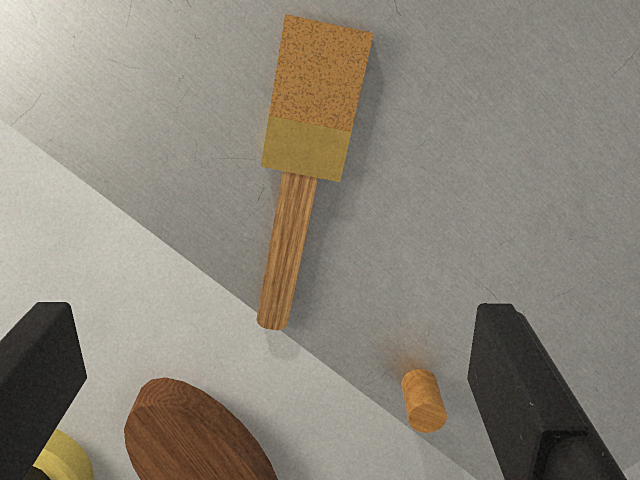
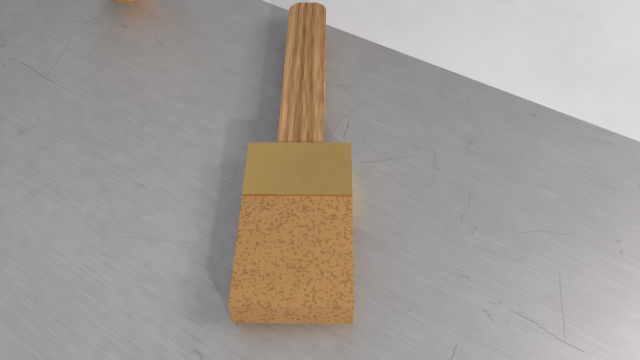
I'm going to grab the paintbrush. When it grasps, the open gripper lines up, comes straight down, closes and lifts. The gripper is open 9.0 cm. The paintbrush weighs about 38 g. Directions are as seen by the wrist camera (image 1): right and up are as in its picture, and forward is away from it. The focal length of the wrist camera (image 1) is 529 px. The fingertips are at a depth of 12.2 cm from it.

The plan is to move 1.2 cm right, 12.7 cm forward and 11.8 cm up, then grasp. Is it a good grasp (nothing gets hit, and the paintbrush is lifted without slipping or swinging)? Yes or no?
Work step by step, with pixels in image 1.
Open fingertips: (227, 38) and (419, 38)
Their height above the table: 0.3 cm
Way in: clear.
The fingers overlap it by 0.9 cm from their tips.
Width at the pads: 4.3 cm
Once gripped, the pads press on it about 5° from head-on.
Weight: about 38 g
Center of mass: (301, 167), 6.3 cm horizontally from the middle of where it's gripped
The pads can hold that.
Answer: Yes

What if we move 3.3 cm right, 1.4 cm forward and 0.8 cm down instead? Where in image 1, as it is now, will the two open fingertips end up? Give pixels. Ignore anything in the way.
(231, 364) and (584, 365)

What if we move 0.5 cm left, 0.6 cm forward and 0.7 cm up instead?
(68, 307) and (441, 308)
